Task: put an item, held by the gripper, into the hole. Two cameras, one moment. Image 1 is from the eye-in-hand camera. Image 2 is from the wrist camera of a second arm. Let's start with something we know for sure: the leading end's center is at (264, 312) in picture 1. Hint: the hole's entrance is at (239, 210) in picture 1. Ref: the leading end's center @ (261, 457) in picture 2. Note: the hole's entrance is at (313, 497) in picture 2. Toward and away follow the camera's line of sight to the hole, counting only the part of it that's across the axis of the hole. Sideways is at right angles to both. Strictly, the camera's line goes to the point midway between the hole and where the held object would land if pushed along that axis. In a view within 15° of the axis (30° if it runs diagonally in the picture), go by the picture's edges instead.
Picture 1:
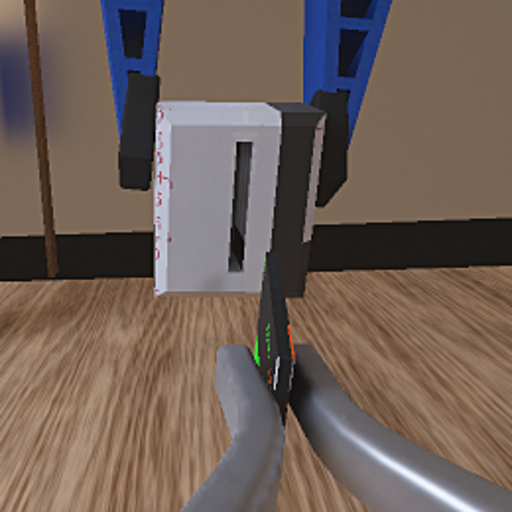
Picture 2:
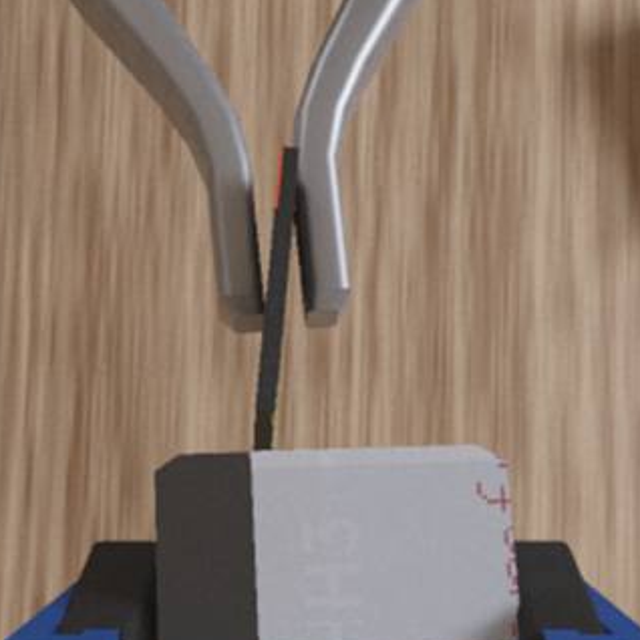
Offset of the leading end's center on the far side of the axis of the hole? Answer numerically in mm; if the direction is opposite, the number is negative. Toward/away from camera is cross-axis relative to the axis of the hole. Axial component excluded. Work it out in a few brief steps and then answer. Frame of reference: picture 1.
Picture 1: leading end at (264, 312), hole at (239, 210)
Picture 2: leading end at (261, 457), hole at (313, 497)
Let g be the gap along the axis, d the offset away from picture 1's camera, and s the offset to the right in picture 1
s ≈ -4.0 mm
In picture 1 it looks 18.2 mm out along the axis: 0.31 g + 0.95 d + 0.05 s = 18.2
In picture 2 it looks 4.7 mm out along the axis: 0.96 g - 0.22 d + 0.14 s = 4.7
Solving: g = 9.2 mm, d = 16.4 mm
Final answer: +16.4

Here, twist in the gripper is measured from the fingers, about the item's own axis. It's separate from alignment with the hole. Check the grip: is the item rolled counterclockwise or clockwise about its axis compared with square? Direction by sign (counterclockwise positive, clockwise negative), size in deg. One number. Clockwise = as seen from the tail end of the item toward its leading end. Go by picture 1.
+1

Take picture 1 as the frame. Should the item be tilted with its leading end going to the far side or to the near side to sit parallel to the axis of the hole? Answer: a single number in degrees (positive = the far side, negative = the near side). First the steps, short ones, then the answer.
Leading end at (264, 312)
20 mm back along its center line: (271, 378)
If it were straight, that would be at (290, 369)
The difference has a component of 2.1 px to the far side
At about 5.77 px/mm, that's 2.1 / 5.77 = 0.4 mm
Its tail end leans asin(0.4 / 20) = 1° that way, so its leading end points to the near side
Final answer: +1

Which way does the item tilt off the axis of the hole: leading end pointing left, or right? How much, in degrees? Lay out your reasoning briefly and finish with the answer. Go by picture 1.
Leading end at (264, 312)
20 mm back along its center line: (271, 378)
If it were straight, that would be at (290, 369)
The difference has a component of 21.5 px left
At about 6.74 px/mm, that's 21.5 / 6.74 = 3.2 mm
Its tail end leans asin(3.2 / 20) = 9° that way, so its leading end points right
Final answer: Right, 9 degrees
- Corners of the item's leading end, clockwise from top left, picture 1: (265, 251), (278, 251), (264, 367), (253, 366)
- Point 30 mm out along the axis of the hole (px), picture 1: (272, 268)
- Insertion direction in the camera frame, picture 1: [0.00, -0.37, 0.93]
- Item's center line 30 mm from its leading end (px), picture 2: (284, 222)
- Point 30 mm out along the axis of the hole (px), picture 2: (298, 213)
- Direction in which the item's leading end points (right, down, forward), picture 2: [-0.07, 0.95, -0.31]
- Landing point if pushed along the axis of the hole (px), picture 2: (265, 538)
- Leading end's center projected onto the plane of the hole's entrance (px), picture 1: (255, 291)

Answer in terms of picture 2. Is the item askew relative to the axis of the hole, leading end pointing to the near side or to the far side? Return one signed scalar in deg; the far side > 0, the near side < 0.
-6

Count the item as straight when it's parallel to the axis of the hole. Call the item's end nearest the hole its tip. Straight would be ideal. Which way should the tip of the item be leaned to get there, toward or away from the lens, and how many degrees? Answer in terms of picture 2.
Away from the lens, 6°
